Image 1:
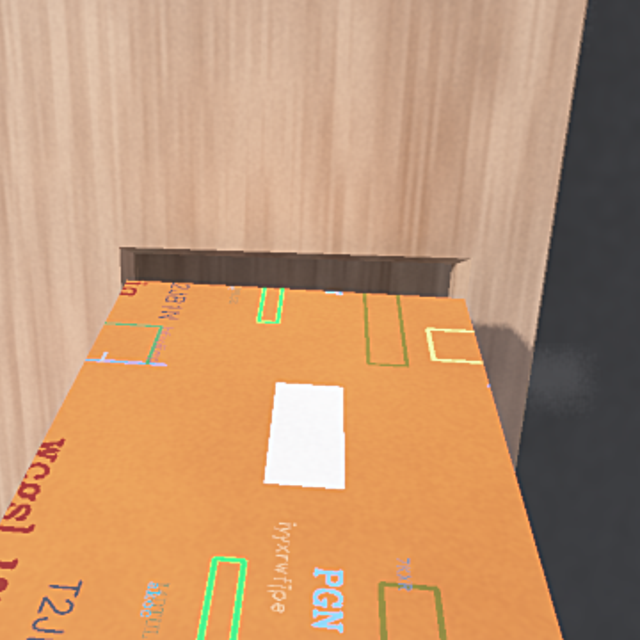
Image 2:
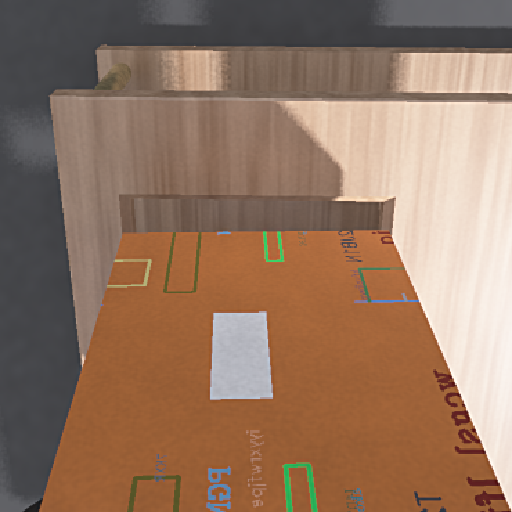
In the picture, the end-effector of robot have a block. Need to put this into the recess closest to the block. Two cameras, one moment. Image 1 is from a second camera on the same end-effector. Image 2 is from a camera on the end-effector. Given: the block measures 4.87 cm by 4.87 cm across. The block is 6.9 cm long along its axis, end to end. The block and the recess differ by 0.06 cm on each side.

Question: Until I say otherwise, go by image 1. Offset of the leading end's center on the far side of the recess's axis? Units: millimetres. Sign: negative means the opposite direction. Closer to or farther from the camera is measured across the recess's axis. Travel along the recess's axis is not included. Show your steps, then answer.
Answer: Image 1: leading end at (288, 429), recess at (288, 401)
Image 2: leading end at (255, 338), recess at (256, 311)
Let g be the gap along the axis, d the offset away from image 1's camera, and s the offset to the right in image 1
s ≈ 0.0 mm
In image 1 it looks 4.3 mm out along the axis: 0.56 g + 0.83 d = 4.3
In image 2 it looks 5.2 mm out along the axis: 0.57 g - 0.82 d + 0.01 s = 5.2
Solving: g = 8.4 mm, d = -0.5 mm
Answer: -0.5
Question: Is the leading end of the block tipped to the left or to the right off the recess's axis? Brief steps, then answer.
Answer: Leading end at (288, 429)
30 mm back along its center line: (274, 572)
If it were straight, that would be at (284, 576)
The difference has a component of 10.4 px to the left
At about 8.12 px/mm, that's 10.4 / 8.12 = 1.3 mm
Its rear end leans asin(1.3 / 30) = 2° that way, so its leading end points to the right
Answer: right
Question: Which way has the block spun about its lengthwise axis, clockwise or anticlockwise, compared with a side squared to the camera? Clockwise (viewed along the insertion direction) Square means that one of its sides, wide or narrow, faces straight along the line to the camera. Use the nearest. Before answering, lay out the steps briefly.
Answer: Across its leading end, its midline runs from (136, 418) to (444, 440)
Square to the camera, that would run from (136, 411) to (443, 447)
So it's rolled about 3° anticlockwise
Answer: anticlockwise
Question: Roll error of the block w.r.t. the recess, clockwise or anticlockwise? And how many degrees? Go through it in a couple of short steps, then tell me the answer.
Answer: Across its leading end, its midline runs from (136, 418) to (444, 440)
Matched to the recess, that would run from (136, 418) to (444, 440)
So it's rolled about 0°
Answer: 0 deg
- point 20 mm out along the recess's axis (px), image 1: (286, 481)
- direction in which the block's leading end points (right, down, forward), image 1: [0.11, -0.36, 0.93]
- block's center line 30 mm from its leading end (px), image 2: (261, 456)
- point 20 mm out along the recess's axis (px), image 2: (255, 374)
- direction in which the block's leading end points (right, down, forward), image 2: [-0.03, -0.41, 0.91]
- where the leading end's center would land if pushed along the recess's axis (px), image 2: (256, 313)
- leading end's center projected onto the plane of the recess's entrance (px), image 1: (288, 398)
